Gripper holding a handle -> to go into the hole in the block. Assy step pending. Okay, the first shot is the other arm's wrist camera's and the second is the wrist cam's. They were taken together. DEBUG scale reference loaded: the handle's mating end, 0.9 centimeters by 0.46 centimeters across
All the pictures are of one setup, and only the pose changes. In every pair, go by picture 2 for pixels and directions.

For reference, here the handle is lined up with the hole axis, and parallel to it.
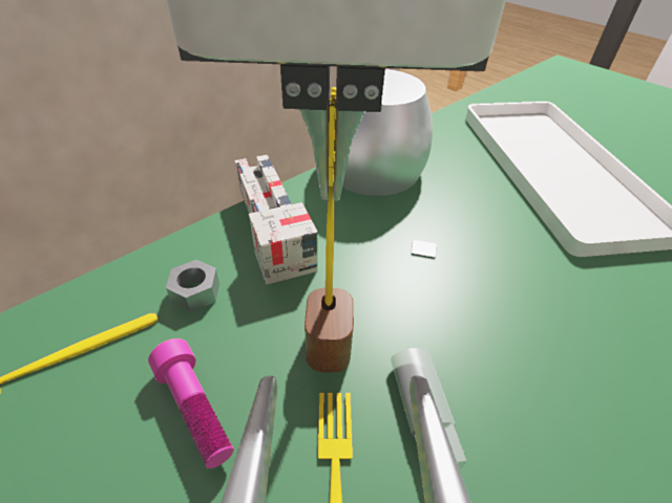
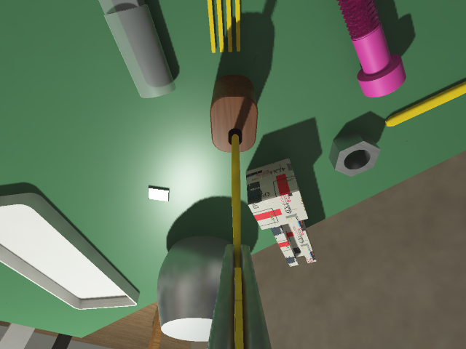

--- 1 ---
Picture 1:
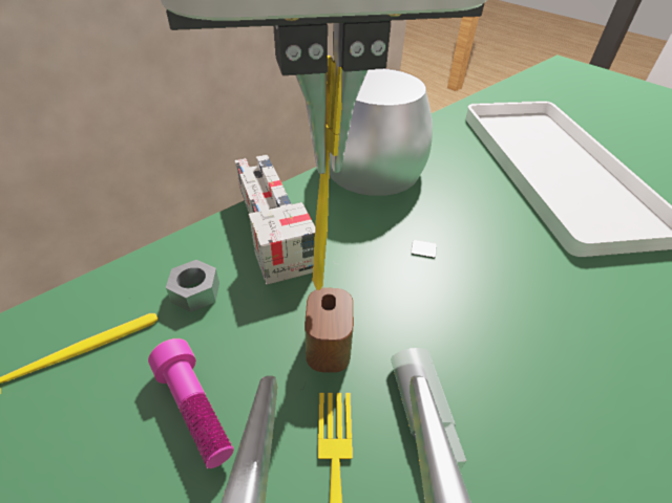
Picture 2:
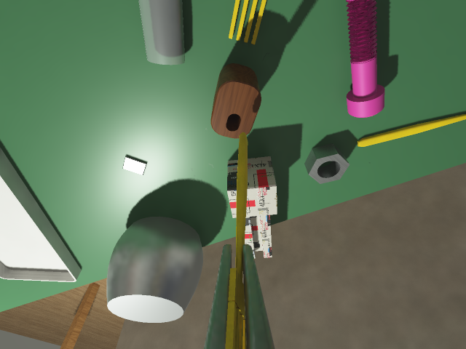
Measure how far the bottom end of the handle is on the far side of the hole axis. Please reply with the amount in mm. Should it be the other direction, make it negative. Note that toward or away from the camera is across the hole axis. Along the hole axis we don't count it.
2.4
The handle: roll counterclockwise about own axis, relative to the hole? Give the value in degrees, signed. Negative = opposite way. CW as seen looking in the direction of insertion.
28
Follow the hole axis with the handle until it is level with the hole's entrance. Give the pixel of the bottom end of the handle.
(243, 125)
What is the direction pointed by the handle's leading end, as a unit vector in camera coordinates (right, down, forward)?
[0.05, -0.67, 0.75]

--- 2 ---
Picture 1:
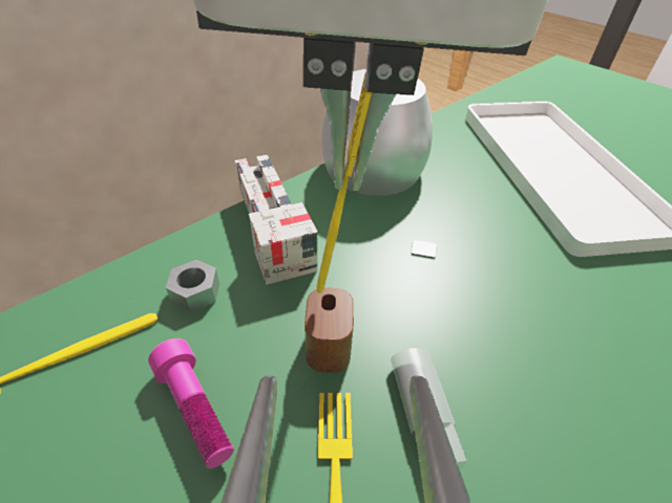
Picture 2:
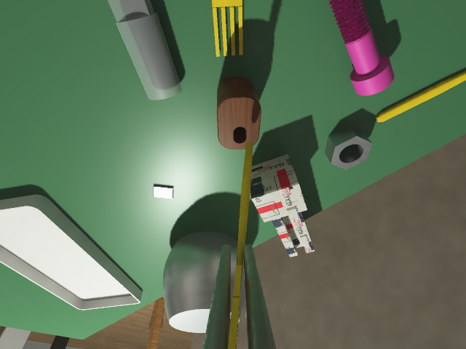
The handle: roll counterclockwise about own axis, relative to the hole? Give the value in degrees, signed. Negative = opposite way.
0
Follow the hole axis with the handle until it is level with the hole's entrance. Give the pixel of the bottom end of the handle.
(248, 134)
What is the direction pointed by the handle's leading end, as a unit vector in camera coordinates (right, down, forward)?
[0.10, -0.61, 0.79]

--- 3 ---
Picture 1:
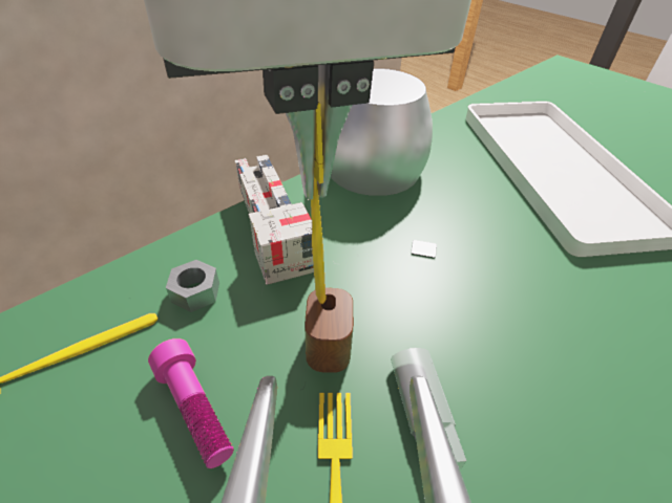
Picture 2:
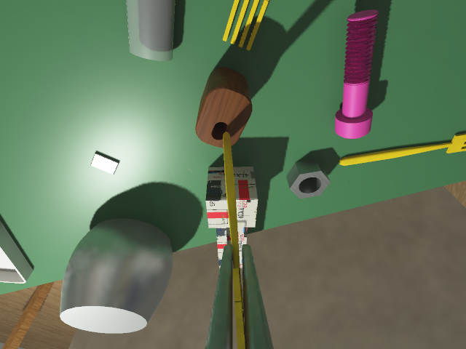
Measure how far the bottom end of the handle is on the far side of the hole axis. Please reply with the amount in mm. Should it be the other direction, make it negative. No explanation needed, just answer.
2.8
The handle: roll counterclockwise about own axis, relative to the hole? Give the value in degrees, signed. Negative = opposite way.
28
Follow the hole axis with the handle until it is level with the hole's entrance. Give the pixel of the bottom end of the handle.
(226, 135)
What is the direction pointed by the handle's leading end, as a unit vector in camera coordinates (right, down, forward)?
[-0.06, -0.67, 0.74]
